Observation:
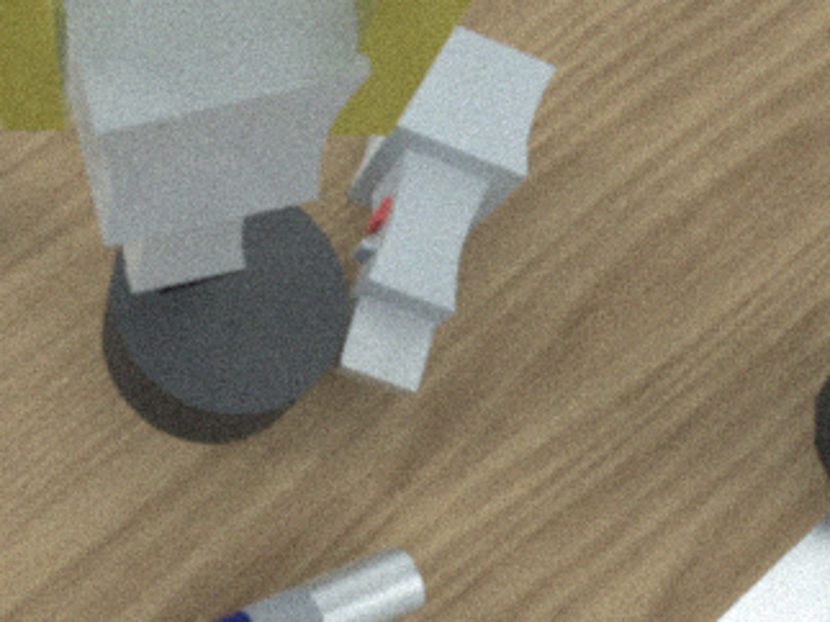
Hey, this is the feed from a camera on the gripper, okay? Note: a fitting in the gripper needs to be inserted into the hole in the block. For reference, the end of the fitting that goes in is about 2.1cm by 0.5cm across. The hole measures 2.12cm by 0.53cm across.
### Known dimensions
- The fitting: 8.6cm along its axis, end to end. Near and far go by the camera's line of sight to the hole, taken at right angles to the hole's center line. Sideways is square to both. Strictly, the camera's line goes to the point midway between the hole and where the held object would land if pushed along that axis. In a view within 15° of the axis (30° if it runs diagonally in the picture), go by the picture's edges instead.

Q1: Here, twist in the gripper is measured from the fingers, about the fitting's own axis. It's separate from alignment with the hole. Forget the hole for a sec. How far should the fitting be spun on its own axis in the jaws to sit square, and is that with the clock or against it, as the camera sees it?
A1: 13.6 degrees with the clock

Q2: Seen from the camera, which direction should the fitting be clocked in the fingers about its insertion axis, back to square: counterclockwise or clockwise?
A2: clockwise

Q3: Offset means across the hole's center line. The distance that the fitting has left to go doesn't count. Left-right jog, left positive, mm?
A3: -5.4 mm

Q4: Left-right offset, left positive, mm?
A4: 5.4 mm

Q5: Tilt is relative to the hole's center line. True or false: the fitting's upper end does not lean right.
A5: true

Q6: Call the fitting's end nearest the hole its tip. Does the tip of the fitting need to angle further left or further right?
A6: Further left

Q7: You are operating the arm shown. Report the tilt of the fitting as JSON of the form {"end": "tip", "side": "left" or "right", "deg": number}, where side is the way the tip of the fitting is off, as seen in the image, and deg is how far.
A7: {"end": "tip", "side": "right", "deg": 5.8}

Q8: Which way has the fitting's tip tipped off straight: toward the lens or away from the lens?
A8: Away from the lens, by 4.5°.

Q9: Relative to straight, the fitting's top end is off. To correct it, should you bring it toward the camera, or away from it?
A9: away

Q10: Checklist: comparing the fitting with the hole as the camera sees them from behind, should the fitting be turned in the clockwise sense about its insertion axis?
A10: No

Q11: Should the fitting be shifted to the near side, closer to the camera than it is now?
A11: No

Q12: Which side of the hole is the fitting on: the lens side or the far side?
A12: the lens side
